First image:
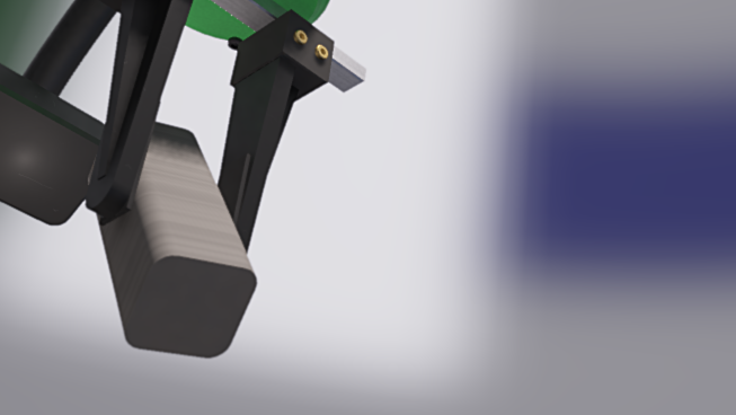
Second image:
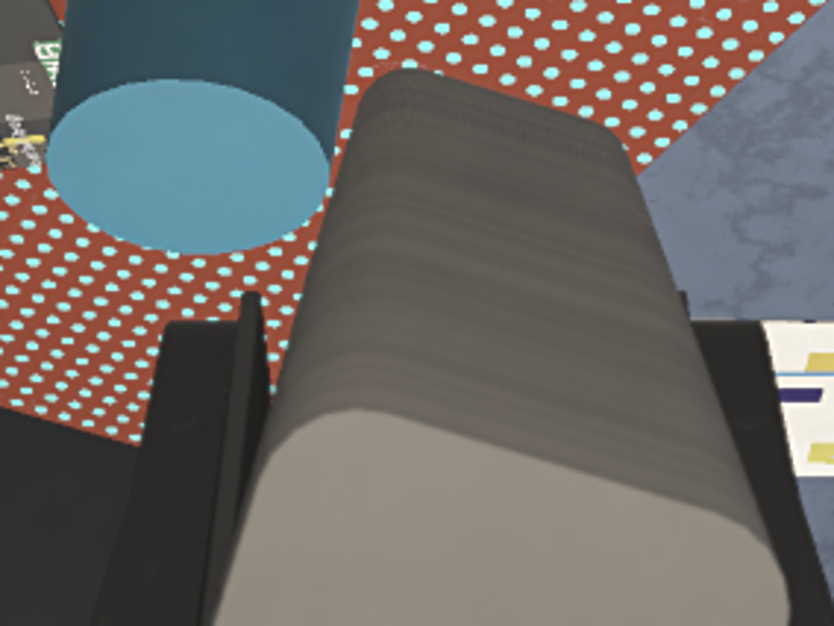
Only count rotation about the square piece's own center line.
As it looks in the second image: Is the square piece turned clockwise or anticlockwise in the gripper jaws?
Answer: clockwise

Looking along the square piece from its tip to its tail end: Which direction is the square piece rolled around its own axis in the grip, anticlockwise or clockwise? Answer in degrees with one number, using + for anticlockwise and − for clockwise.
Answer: +17
